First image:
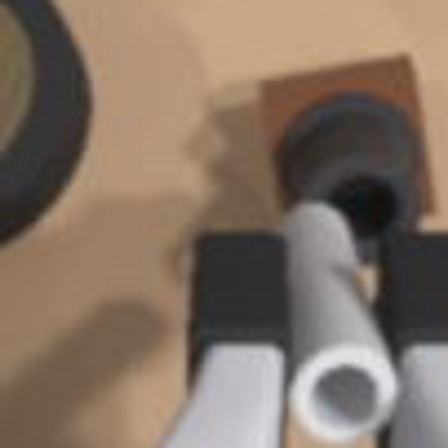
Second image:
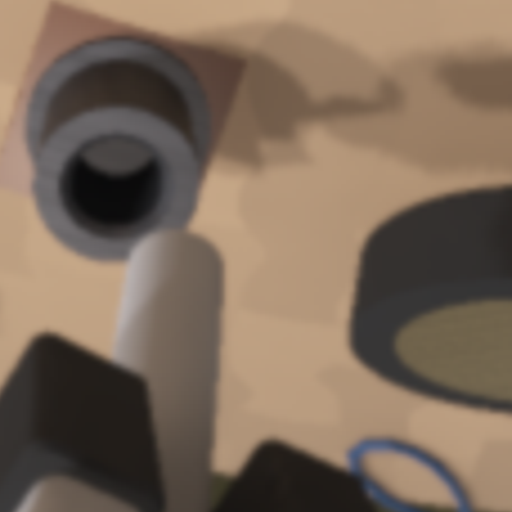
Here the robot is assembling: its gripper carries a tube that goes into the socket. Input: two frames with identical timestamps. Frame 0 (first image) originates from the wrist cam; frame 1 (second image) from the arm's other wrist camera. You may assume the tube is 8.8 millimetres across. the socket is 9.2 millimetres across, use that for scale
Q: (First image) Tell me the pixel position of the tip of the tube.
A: (312, 238)
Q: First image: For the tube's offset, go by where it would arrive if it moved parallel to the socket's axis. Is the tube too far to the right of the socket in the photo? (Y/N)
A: N
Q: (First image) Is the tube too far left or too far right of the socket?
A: left
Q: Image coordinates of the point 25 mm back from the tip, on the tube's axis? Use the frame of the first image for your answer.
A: (324, 296)
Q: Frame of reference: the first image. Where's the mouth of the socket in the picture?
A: (361, 212)
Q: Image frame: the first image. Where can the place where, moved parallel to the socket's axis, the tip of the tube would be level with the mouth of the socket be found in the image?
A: (308, 205)
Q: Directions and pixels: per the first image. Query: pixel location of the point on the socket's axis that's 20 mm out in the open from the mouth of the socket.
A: (374, 280)
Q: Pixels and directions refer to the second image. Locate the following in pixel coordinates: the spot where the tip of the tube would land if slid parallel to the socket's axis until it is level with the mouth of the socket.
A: (173, 227)
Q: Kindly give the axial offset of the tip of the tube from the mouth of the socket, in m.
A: 0.0103
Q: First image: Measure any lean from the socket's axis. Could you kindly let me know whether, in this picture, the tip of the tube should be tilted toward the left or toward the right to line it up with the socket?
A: The tip should be tilted toward the right.
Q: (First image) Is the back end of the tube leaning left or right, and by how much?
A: Right, 2°
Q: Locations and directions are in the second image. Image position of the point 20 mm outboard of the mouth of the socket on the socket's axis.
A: (114, 272)
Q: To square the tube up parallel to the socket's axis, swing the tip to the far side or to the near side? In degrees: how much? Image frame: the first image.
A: 10° to the near side
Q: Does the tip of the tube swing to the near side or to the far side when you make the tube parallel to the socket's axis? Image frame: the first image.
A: near side
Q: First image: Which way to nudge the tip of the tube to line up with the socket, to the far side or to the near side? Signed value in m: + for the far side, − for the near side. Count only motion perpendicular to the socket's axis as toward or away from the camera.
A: 0.0022
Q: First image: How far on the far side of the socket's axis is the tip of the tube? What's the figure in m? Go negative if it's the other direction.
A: -0.0022
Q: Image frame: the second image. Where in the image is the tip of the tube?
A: (176, 270)
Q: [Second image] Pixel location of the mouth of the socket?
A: (116, 187)
